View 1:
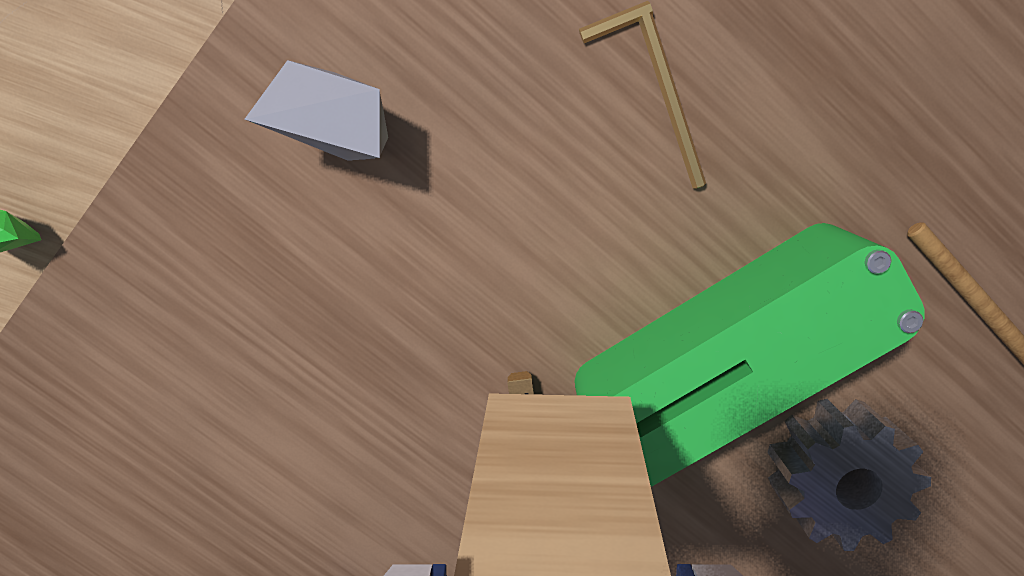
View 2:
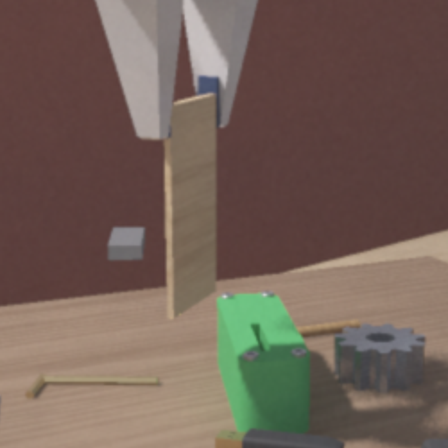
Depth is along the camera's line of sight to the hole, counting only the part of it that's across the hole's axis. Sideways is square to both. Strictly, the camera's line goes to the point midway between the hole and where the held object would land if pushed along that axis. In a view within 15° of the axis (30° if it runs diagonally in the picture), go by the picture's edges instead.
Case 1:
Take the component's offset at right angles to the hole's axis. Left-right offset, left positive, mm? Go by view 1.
33.7 mm

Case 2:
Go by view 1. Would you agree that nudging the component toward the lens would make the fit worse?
Yes

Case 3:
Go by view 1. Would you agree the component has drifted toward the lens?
Yes

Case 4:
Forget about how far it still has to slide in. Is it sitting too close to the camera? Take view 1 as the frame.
Yes

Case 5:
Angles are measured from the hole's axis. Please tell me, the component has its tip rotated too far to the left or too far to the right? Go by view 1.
Too far to the right.

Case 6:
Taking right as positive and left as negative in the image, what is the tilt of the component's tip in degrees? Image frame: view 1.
4°

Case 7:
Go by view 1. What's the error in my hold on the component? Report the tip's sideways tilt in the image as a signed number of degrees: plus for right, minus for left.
4°

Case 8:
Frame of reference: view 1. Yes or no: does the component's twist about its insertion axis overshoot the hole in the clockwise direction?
Yes

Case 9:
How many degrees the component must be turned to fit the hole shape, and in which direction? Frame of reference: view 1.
33° counterclockwise
